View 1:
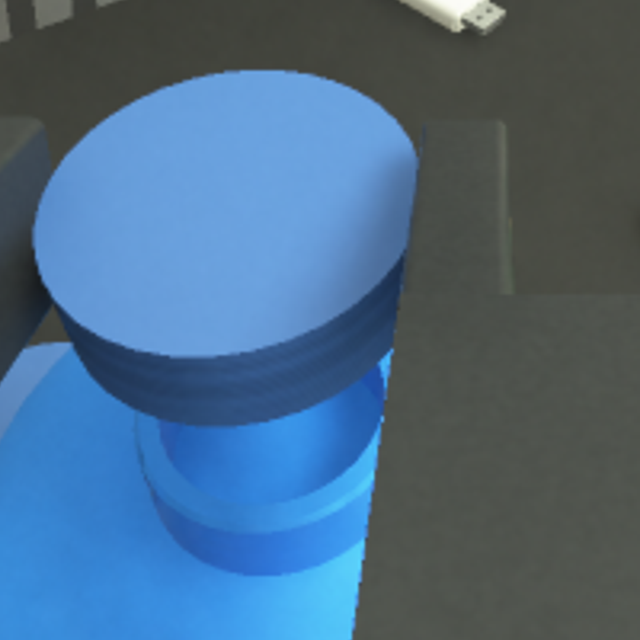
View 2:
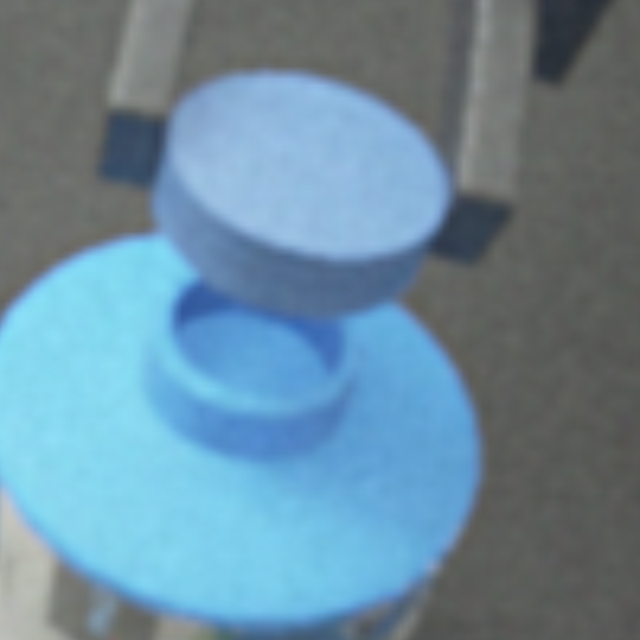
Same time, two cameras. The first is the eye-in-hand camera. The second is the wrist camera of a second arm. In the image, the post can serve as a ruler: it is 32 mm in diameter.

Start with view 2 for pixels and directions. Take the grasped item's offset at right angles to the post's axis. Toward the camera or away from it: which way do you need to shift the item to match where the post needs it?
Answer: Away
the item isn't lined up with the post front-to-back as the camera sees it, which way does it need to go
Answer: back, away from the camera
